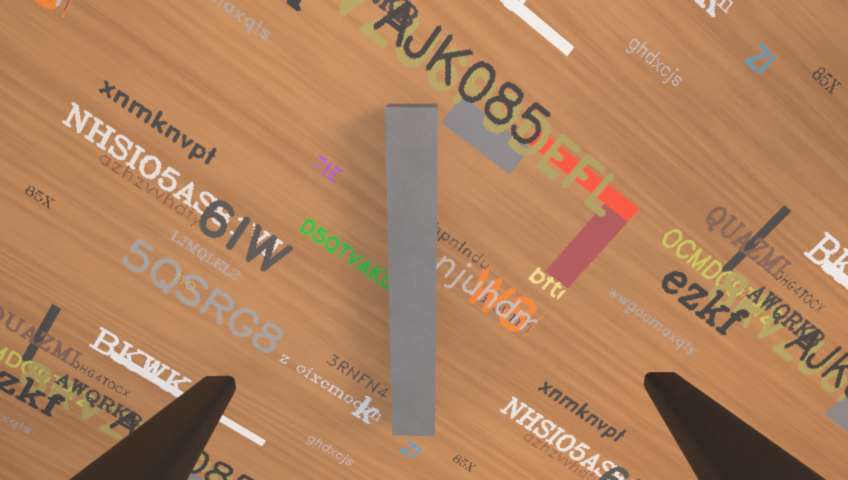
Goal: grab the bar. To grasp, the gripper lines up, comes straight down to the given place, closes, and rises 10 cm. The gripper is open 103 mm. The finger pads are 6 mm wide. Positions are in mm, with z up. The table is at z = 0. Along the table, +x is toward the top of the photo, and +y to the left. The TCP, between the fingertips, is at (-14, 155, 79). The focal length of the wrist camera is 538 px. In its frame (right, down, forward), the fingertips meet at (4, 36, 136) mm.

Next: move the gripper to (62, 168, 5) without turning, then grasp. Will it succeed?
No
